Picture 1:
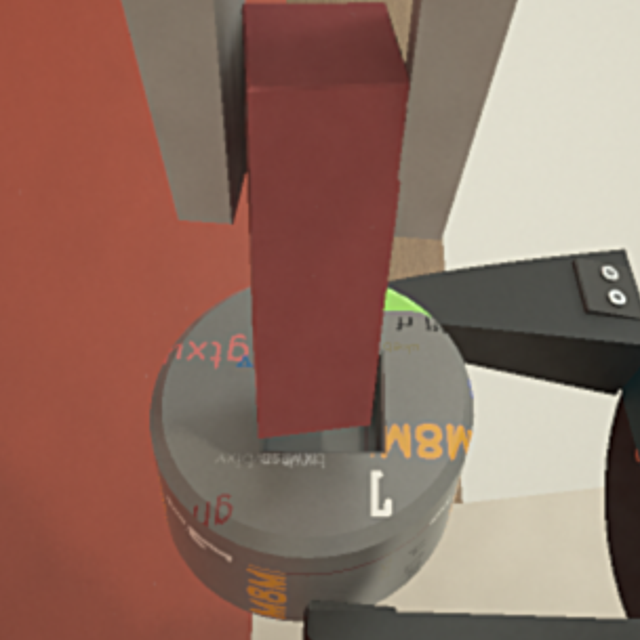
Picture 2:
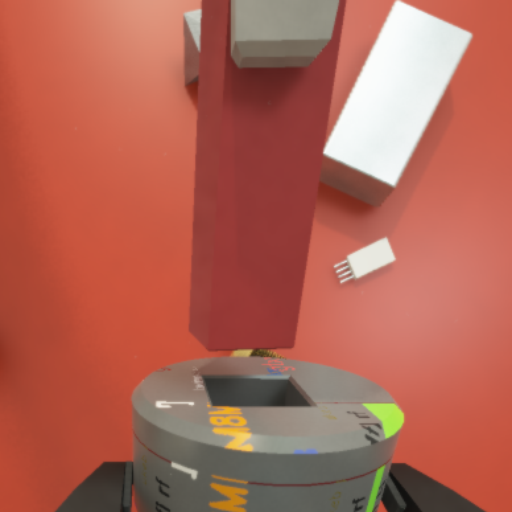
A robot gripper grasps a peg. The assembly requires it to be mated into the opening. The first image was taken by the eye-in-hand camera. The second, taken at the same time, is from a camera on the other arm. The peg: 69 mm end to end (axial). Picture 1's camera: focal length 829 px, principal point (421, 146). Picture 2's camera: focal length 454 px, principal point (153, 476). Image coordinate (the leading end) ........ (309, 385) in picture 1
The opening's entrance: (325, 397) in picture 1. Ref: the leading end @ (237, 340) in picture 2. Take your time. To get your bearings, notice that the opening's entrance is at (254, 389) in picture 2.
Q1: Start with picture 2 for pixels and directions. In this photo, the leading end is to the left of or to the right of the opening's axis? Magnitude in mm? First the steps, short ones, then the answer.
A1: Leading end at (237, 340), opening at (254, 389)
Gap along the axis ≈ 10.0 mm
Pushed straight in, it lands at (233, 385)
Its miss has a component of 20.9 px to the left
Scale that way ≈ 4.55 px/mm
Offset = 20.9 / 4.55 = 4.6 mm
So: Left, 4.6 mm

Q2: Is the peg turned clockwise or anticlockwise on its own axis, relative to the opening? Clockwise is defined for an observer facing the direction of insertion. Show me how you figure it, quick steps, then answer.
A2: Across its leading end, its midline runs from (197, 341) to (277, 339)
Matched to the opening, that would run from (196, 340) to (279, 340)
So it's rolled about 8° anticlockwise
So: Anticlockwise

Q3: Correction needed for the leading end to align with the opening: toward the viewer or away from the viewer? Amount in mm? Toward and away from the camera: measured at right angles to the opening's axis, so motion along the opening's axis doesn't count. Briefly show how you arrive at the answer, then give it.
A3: Picture 2: leading end at (237, 340), opening at (254, 389)
Picture 1: leading end at (309, 385), opening at (325, 397)
Let g be the gap along the axis, d the offset away from picture 2's camera, and s the offset to the right in picture 2
s ≈ -4.6 mm
In picture 2 it looks 10.1 mm out along the axis: 0.95 g + 0.31 d + 0.01 s = 10.1
In picture 1 it looks -2.8 mm across the axis (right is positive): -0.98 d + 0.18 s = -2.8
Solving: g = 10.0 mm, d = 2.0 mm
So: Toward, 2.0 mm

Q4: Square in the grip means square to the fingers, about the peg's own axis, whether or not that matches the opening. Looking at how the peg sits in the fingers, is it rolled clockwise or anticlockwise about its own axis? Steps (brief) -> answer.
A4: Across its leading end, its midline runs from (197, 341) to (277, 339)
Square in the fingers, that would run from (196, 339) to (279, 340)
So it's rolled about 12° anticlockwise
So: Anticlockwise

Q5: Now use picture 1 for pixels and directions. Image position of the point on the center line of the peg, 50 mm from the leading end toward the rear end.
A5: (318, 163)

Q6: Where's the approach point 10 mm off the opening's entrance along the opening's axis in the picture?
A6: (327, 365)

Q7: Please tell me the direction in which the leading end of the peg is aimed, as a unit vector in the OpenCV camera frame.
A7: [-0.11, 0.76, 0.64]

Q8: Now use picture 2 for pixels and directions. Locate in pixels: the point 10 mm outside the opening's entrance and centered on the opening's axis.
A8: (259, 343)

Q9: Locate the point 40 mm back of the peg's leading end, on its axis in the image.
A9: (259, 103)

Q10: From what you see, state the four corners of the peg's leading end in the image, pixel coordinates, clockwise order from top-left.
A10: (188, 332), (262, 330), (293, 348), (207, 351)

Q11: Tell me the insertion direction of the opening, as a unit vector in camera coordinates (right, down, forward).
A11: [0.00, 0.87, 0.49]

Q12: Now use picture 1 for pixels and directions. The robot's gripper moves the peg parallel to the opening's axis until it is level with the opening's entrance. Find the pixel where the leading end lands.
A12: (308, 418)
